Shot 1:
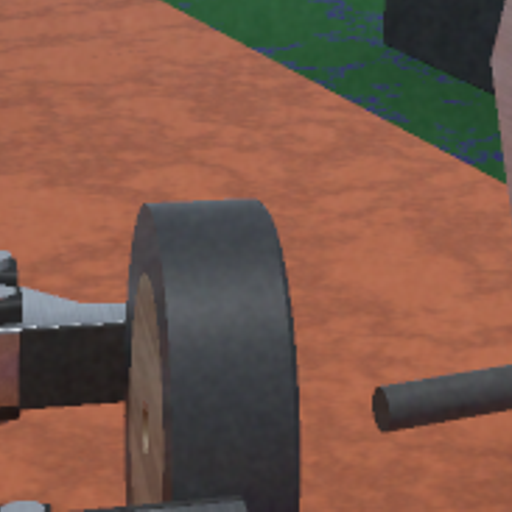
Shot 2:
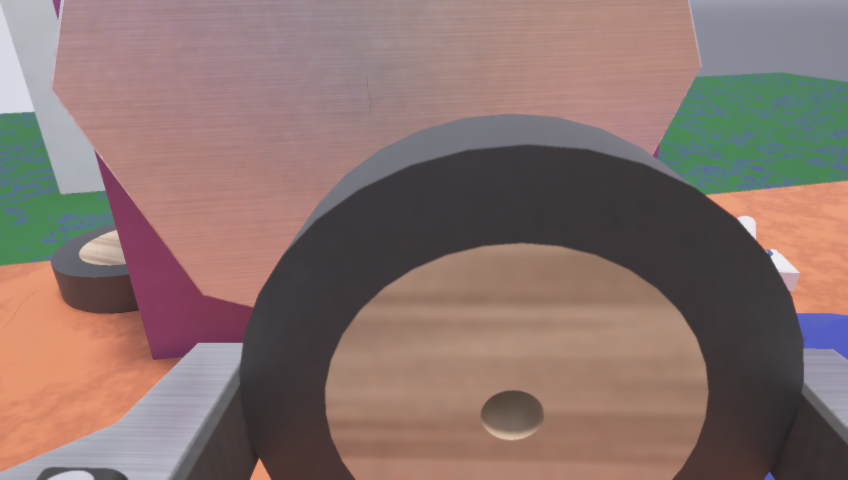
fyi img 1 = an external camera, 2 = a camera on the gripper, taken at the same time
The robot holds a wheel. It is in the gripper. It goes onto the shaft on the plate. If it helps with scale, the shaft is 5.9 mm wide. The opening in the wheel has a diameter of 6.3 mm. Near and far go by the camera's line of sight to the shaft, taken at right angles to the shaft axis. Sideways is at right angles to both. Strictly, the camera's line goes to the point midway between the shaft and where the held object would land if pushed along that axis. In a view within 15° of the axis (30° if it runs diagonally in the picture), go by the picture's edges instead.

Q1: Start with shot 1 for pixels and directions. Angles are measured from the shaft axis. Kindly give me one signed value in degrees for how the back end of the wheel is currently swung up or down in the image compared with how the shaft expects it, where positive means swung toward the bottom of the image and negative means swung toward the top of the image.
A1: -5°

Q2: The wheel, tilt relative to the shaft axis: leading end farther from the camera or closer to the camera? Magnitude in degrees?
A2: closer, 9°

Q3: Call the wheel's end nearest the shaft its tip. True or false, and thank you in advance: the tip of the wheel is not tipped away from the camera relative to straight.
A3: True
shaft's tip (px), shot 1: (380, 409)
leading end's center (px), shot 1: (262, 417)
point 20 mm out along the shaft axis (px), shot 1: (229, 436)
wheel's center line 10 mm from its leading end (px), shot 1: (181, 424)
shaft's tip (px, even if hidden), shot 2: (477, 283)
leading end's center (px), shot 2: (500, 334)
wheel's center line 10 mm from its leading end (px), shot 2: (508, 387)
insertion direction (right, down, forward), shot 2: [-0.13, -0.40, 0.91]
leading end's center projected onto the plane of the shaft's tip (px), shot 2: (474, 275)
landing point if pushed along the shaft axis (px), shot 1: (379, 397)
